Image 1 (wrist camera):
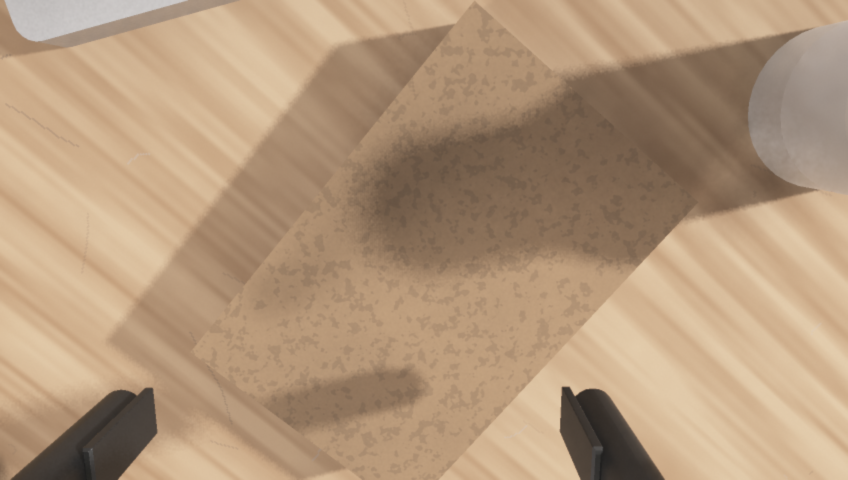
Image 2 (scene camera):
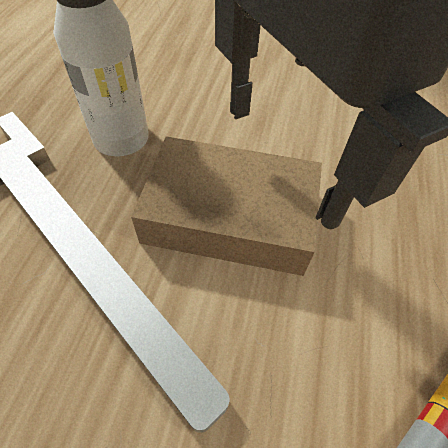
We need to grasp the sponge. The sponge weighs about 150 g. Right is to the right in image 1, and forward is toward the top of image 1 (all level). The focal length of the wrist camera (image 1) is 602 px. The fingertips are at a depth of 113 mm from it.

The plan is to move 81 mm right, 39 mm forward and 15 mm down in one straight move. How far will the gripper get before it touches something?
About 66 mm

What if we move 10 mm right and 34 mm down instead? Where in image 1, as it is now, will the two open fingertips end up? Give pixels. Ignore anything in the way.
(259, 344) and (572, 343)

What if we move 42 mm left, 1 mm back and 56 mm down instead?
(94, 319) and (366, 319)

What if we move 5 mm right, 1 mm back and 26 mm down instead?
(228, 360) and (557, 359)

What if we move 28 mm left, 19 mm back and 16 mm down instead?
(67, 454) and (411, 453)

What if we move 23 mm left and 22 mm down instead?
(99, 362) and (437, 361)
